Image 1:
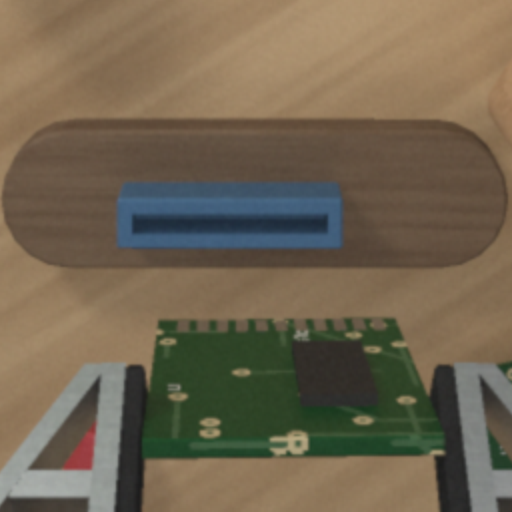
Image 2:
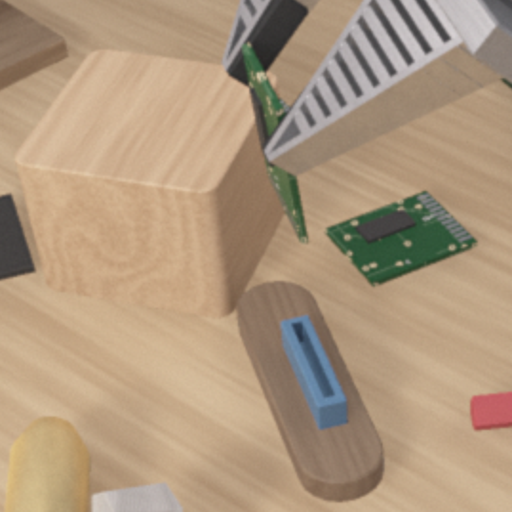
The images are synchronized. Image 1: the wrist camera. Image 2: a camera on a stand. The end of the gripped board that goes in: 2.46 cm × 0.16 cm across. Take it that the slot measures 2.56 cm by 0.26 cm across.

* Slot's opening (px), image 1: (229, 224)
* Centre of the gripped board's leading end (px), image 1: (276, 326)
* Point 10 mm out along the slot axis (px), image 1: (228, 252)
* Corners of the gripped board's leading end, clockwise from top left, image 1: (158, 319), (394, 317), (395, 332), (158, 335)
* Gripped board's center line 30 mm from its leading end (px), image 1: (293, 447)
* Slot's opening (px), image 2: (312, 358)
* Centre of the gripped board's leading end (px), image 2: (288, 210)
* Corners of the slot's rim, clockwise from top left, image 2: (290, 323), (301, 321), (335, 395), (323, 398)
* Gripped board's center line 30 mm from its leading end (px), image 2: (262, 75)
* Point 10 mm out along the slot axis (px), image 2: (309, 322)
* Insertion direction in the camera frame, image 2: [0.03, 0.62, 0.79]
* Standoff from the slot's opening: 3.5 cm
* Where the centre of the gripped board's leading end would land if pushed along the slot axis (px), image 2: (299, 344)
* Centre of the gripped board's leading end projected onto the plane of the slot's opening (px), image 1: (272, 214)
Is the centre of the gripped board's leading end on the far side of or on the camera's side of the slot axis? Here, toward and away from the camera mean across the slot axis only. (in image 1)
Camera's side
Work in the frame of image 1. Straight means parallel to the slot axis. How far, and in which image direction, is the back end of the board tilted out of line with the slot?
1.7° to the right
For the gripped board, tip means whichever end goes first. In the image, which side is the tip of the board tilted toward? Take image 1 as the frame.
Left
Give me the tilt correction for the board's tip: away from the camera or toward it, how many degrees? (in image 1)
Toward the camera, 5.1°
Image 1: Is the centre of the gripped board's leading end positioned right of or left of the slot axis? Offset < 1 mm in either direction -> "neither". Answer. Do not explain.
Right
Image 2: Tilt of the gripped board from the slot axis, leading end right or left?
Right
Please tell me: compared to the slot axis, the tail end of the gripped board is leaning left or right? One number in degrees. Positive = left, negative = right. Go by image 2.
+5.3
